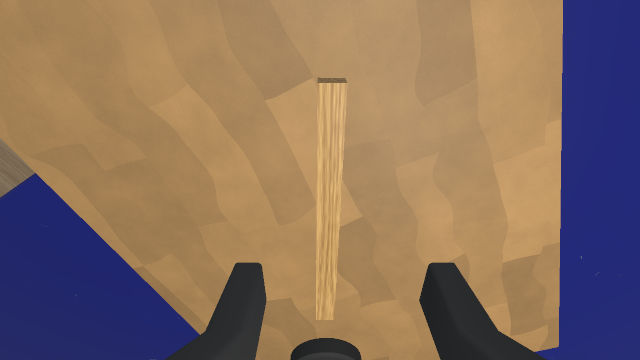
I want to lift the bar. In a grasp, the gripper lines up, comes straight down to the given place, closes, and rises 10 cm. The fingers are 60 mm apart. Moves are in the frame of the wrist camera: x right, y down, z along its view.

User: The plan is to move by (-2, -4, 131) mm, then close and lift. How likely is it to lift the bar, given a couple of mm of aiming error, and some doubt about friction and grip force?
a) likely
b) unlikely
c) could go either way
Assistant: a

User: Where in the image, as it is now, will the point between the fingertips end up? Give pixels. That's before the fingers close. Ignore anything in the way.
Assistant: (328, 221)

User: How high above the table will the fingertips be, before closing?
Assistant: 12 mm

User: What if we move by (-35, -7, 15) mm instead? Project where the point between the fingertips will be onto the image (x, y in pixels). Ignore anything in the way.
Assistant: (260, 254)

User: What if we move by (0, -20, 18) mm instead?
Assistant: (340, 223)

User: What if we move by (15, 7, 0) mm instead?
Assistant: (384, 302)

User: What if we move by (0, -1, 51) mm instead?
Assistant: (336, 248)
